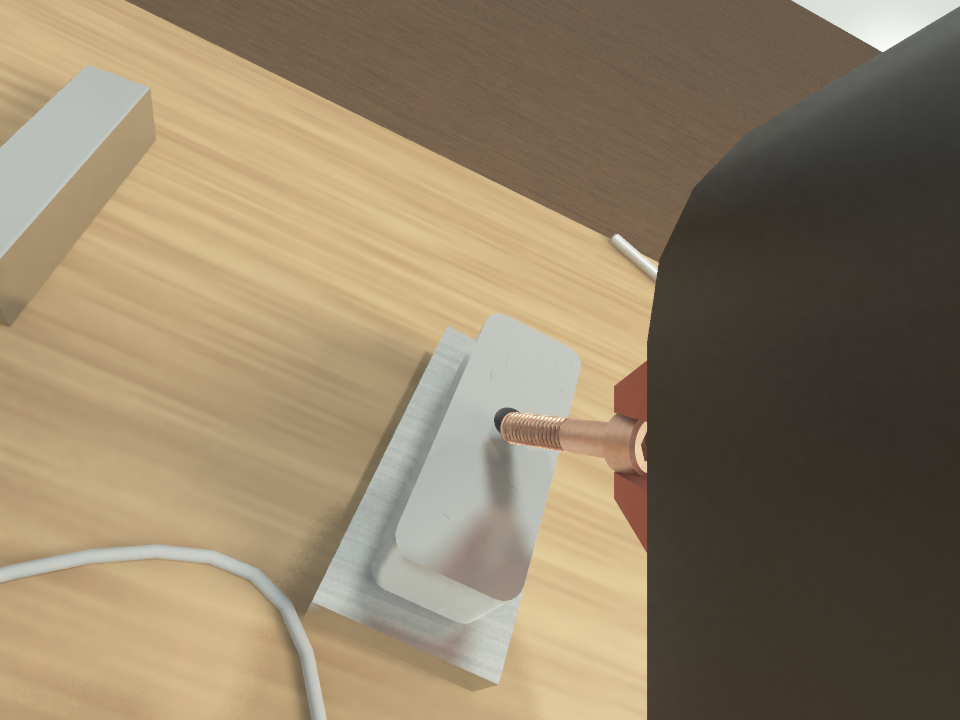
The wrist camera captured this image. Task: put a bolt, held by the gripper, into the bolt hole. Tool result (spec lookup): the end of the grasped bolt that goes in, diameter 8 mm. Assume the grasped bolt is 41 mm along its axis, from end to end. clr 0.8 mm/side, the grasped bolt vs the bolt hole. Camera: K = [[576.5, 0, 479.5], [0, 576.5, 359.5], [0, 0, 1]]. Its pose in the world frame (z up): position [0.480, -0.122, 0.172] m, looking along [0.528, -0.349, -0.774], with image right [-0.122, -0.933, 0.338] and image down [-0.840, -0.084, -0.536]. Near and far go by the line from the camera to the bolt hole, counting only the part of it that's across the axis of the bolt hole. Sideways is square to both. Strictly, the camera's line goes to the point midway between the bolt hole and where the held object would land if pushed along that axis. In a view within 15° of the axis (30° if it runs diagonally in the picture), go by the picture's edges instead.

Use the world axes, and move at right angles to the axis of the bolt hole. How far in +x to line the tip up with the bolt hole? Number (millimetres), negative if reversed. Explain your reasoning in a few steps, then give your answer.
Move right ≈ -0.8 mm, along [-0.69, -0.72, 0.00]
Move away from the camera ≈ 4.5 mm, along [0.72, -0.69, 0.00]
x: -0.8 × -0.69 + 4.5 × 0.72 = 3.8 mm
Answer: 3.8
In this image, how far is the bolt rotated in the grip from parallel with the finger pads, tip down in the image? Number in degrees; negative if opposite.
0
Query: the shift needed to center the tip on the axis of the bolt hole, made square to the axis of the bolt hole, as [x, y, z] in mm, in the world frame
[3.8, -2.5, 0.0]
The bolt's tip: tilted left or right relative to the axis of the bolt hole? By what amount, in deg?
35° left
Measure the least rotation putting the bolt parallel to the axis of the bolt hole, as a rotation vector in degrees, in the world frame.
[-20, 30, 0]
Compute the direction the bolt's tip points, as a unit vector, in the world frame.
[0.49, 0.32, -0.81]
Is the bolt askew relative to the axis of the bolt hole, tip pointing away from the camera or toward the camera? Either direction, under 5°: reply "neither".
away
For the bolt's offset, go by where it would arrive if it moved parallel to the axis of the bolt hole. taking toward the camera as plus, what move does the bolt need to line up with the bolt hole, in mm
-4.5 mm
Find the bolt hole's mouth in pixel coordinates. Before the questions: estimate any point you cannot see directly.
(510, 423)
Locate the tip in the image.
(511, 427)
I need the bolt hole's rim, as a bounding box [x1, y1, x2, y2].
[494, 407, 527, 439]
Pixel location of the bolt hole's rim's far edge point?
(519, 412)
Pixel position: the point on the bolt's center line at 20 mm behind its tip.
(570, 435)
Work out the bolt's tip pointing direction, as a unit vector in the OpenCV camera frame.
[-0.64, 0.00, 0.77]
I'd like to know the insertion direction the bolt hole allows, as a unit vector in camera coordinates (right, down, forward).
[-0.34, 0.54, 0.77]
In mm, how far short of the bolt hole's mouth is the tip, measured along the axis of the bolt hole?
5.0 mm
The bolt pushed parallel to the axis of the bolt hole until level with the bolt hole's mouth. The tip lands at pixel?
(504, 435)
